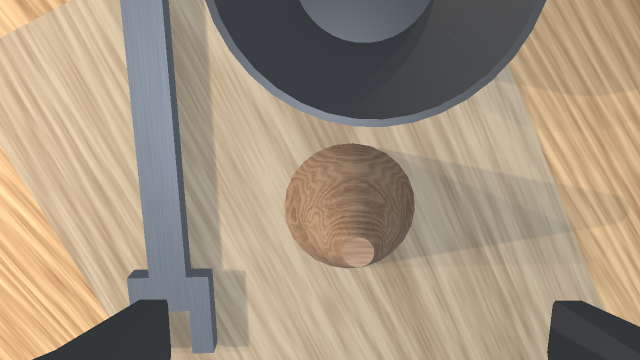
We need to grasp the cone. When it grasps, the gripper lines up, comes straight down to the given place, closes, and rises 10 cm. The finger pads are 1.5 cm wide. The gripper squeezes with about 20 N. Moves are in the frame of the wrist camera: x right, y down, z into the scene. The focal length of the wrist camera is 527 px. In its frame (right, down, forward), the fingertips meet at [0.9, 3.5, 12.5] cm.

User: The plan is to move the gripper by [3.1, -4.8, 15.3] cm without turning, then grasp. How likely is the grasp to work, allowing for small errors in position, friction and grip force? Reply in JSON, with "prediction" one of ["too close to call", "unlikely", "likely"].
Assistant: {"prediction": "unlikely"}

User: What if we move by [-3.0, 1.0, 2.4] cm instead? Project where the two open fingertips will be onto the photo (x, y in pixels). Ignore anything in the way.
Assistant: [86, 341] and [405, 341]

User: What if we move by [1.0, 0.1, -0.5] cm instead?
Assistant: [209, 336] and [604, 337]
